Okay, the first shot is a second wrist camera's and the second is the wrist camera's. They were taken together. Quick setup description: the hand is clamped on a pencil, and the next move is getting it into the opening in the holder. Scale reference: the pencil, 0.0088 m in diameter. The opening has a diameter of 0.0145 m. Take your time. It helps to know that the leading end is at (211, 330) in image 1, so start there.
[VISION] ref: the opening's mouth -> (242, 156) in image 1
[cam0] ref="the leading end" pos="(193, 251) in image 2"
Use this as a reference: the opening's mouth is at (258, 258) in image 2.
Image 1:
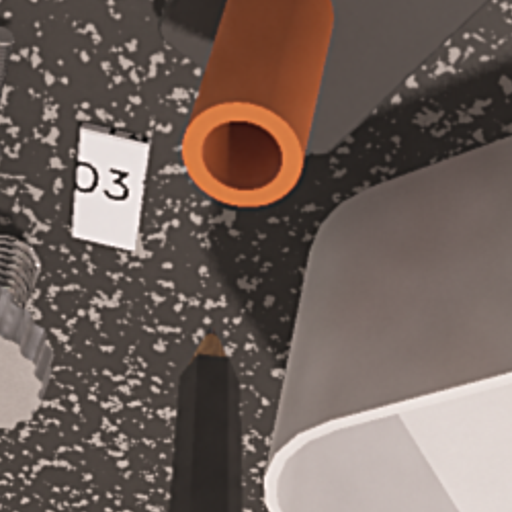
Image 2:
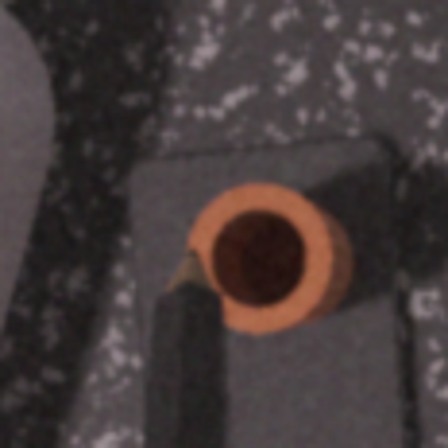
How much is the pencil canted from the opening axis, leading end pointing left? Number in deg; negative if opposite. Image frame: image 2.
8
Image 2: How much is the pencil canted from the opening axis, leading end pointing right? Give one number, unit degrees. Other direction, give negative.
-8
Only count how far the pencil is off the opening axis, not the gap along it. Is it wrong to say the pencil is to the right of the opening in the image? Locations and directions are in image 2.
Yes
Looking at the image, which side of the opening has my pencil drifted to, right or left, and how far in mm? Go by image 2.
Left, 2.8 mm
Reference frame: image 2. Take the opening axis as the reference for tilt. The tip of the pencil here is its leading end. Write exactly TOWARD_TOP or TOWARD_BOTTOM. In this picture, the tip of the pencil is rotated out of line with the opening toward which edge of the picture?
TOWARD_TOP
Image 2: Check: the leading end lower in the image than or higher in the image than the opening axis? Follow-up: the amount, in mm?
0.0 mm
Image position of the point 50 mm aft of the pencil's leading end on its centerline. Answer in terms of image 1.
(207, 477)
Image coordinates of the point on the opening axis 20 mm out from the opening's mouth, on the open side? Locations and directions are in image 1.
(222, 228)
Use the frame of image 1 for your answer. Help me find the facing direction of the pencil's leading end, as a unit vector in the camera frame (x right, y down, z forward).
[0.03, -0.51, 0.86]
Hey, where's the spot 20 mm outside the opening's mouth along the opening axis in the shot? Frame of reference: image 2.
(240, 255)
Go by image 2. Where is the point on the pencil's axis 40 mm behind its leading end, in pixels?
(188, 396)
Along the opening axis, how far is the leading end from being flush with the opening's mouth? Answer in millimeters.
42.4 mm
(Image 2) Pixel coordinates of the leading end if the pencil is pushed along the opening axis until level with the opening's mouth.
(239, 258)
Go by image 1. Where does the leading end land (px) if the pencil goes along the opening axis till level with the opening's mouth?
(253, 166)
